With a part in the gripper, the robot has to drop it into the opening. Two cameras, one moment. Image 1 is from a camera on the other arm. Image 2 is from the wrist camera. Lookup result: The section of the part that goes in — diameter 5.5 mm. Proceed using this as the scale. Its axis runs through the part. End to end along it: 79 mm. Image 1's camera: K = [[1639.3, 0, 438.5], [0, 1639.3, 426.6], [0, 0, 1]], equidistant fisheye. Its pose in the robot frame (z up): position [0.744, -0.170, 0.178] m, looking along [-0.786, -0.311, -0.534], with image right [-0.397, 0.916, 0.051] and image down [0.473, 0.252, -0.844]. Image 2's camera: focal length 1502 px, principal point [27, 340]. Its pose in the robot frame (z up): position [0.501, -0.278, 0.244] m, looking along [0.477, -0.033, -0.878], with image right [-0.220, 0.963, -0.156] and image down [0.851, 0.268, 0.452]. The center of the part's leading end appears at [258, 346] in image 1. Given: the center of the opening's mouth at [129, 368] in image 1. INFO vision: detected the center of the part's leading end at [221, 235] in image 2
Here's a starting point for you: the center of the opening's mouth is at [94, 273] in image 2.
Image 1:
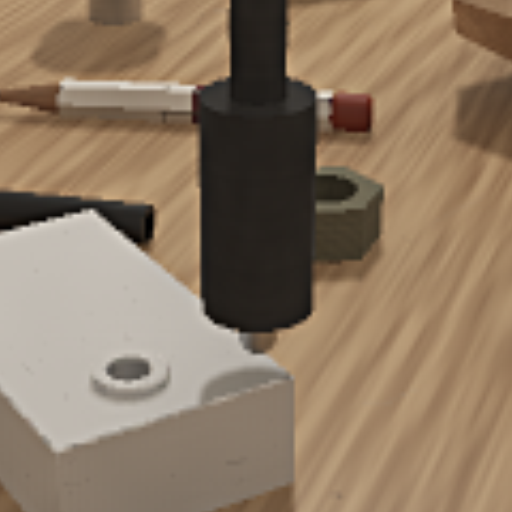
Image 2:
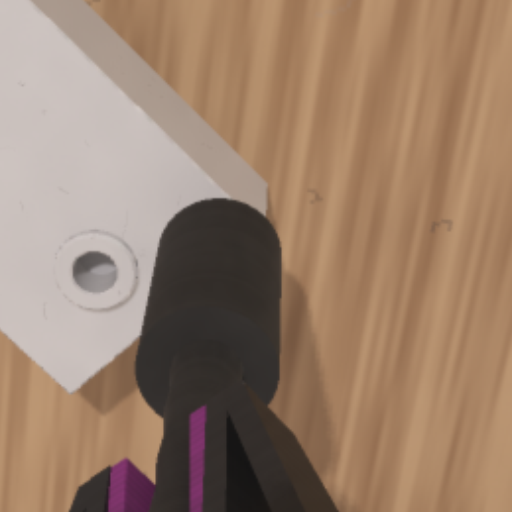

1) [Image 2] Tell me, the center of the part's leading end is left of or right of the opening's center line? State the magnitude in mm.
Right, 14.9 mm
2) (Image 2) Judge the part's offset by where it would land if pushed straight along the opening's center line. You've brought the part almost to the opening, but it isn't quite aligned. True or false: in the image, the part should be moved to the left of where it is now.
True
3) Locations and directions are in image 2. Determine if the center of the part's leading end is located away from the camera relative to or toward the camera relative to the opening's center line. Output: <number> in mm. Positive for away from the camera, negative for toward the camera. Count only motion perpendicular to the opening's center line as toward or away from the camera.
-9.5
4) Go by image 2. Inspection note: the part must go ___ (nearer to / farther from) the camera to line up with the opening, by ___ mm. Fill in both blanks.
Farther from, 9.5 mm
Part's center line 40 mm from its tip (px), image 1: [258, 68]
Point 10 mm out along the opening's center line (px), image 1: [126, 303]
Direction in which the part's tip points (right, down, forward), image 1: [-0.05, 0.84, 0.53]
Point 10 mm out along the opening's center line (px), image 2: [85, 306]
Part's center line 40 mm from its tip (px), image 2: [205, 387]
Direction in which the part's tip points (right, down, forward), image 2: [0.16, -0.45, 0.88]
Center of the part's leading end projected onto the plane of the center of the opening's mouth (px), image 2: [222, 229]
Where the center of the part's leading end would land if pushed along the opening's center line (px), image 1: [258, 358]
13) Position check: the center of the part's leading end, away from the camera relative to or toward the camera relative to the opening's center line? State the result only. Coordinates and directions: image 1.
Away
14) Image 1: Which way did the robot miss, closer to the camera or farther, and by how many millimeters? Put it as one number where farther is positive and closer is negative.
+1.7 mm
